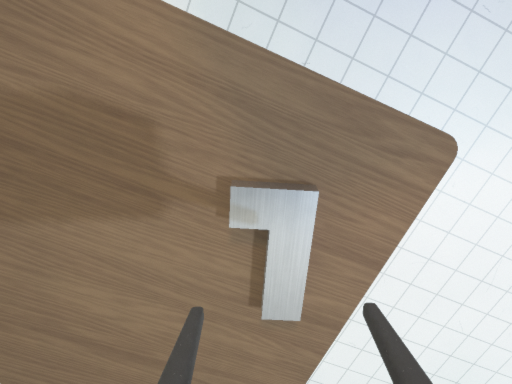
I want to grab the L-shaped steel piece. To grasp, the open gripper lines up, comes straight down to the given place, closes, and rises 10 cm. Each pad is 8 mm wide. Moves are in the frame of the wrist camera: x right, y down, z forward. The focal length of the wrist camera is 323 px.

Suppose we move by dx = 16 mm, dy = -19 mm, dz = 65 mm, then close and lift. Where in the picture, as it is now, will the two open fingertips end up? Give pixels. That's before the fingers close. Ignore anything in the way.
[246, 243] and [354, 240]

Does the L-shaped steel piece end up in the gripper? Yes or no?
Yes
